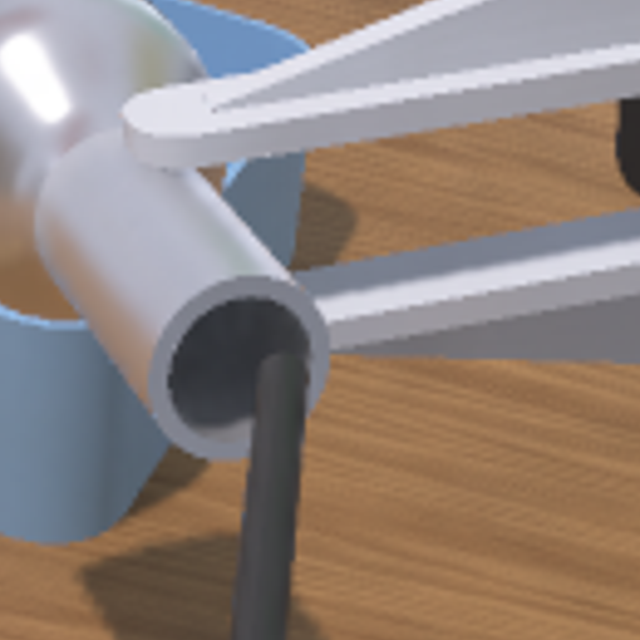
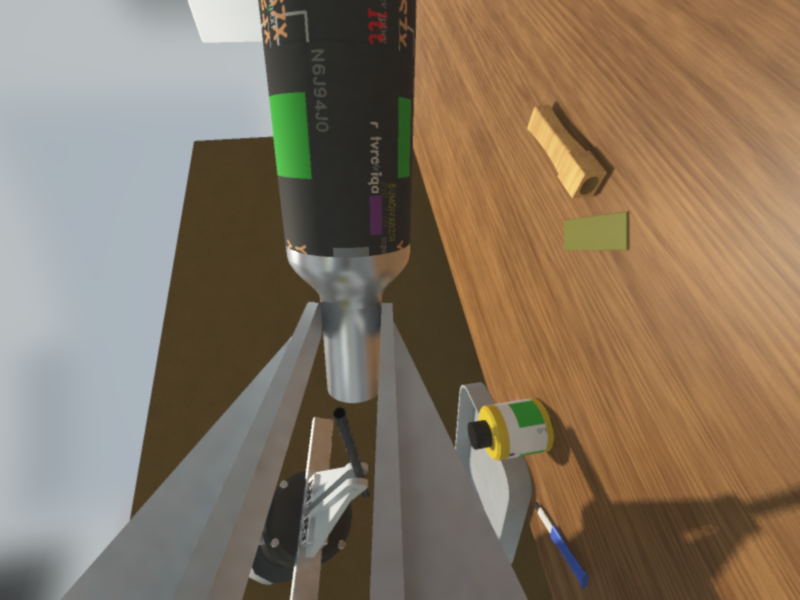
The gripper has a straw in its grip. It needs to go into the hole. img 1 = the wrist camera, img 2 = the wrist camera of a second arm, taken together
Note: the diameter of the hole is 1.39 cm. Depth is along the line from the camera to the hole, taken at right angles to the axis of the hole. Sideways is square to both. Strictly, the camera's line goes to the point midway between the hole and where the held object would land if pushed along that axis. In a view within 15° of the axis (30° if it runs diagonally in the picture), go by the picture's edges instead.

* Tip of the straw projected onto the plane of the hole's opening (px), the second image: (337, 384)
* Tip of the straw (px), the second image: (339, 413)
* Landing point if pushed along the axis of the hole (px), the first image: (231, 311)
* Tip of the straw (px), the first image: (284, 376)
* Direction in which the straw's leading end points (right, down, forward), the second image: [-0.01, -0.63, -0.77]
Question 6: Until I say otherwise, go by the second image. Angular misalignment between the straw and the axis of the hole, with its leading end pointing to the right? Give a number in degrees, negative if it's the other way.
-5
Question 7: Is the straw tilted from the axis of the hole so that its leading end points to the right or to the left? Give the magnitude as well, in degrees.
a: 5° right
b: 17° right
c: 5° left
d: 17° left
c
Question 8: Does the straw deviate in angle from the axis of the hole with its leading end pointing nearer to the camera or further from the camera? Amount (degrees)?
Nearer, 26°
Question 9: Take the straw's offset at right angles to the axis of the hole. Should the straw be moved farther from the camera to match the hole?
No
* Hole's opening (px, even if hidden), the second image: (355, 385)
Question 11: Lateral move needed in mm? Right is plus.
5.7 mm
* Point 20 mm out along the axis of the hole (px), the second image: (357, 433)
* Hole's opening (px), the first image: (241, 371)
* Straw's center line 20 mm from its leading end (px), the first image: (269, 522)
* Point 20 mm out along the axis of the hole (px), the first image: (333, 487)
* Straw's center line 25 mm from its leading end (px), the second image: (348, 439)
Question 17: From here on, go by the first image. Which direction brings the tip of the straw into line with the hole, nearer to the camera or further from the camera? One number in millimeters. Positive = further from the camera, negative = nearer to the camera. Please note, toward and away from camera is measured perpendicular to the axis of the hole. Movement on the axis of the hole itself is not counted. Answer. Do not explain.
+5.2
